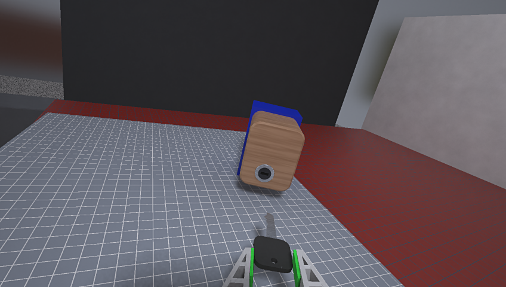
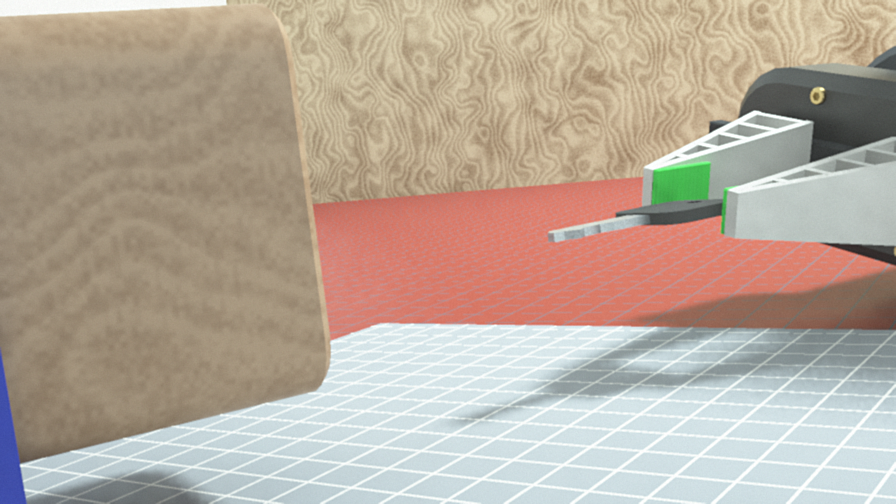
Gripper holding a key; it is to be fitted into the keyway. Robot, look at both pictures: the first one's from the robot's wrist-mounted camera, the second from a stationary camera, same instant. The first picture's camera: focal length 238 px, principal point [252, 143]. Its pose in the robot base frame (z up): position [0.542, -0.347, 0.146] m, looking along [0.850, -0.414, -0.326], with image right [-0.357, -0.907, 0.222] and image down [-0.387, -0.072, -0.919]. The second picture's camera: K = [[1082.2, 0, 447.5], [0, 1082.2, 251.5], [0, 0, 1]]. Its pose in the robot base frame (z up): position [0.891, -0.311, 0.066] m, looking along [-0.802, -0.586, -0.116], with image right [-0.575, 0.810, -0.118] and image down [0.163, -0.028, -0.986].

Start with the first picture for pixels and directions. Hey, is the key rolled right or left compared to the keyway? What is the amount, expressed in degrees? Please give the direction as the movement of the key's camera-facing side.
Right, 1°
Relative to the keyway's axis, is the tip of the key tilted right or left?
Left
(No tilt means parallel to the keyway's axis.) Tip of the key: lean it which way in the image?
Right
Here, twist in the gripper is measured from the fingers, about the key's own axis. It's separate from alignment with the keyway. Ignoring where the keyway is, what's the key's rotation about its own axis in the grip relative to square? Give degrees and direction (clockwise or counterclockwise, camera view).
13° clockwise
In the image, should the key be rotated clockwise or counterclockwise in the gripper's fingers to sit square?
counterclockwise
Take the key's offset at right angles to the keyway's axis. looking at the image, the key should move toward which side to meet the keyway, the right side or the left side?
the left side
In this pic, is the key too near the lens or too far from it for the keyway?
Too far
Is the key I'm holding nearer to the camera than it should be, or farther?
It's farther than it should be.
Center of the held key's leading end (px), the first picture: [267, 213]
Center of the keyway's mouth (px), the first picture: [264, 173]
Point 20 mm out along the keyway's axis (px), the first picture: [264, 182]
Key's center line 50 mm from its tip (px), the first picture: [273, 266]
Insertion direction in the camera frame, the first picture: [0.04, -0.33, 0.94]
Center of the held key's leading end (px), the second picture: [551, 237]
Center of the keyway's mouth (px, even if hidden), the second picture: [281, 287]
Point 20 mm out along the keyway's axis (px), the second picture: [370, 270]
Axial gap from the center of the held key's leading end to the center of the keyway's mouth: 68.2 mm
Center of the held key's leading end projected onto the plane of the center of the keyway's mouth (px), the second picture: [277, 290]
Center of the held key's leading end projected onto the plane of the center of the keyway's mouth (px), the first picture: [266, 174]
